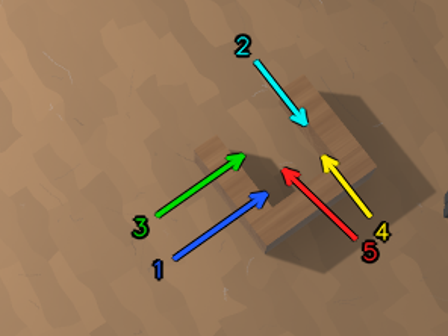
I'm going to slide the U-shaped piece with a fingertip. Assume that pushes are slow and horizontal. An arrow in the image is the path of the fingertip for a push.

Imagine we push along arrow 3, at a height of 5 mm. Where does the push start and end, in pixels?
From (158, 214) to (241, 156)

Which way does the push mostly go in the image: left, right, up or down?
right

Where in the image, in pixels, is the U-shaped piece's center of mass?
(290, 173)

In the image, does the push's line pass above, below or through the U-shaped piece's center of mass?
Above it

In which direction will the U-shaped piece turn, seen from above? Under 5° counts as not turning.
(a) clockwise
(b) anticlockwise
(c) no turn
a
